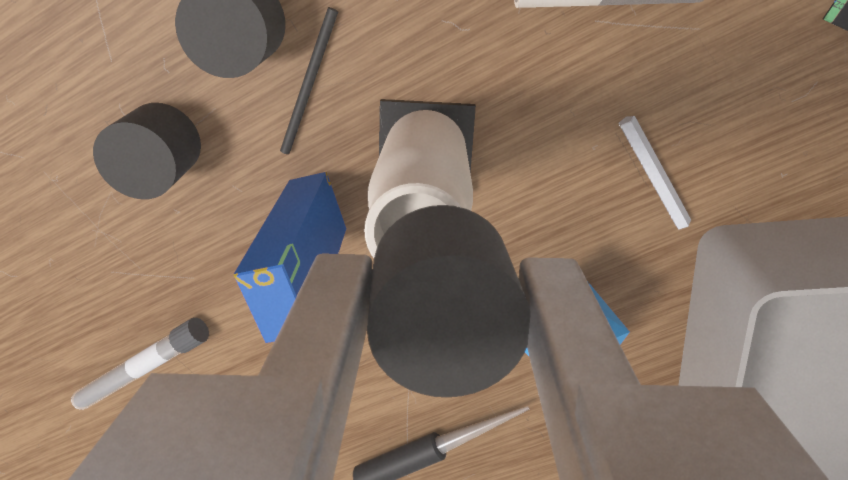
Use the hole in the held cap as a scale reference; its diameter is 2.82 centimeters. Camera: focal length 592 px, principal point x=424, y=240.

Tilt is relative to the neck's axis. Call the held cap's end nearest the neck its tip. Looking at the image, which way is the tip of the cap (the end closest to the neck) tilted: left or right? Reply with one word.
left
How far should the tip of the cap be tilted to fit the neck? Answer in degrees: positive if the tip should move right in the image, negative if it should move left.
+4°
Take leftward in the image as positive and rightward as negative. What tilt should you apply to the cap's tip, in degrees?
-4°
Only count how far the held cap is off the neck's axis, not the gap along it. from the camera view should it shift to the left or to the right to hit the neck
to the left
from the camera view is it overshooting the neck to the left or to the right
to the right
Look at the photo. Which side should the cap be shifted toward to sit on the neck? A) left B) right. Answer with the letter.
A
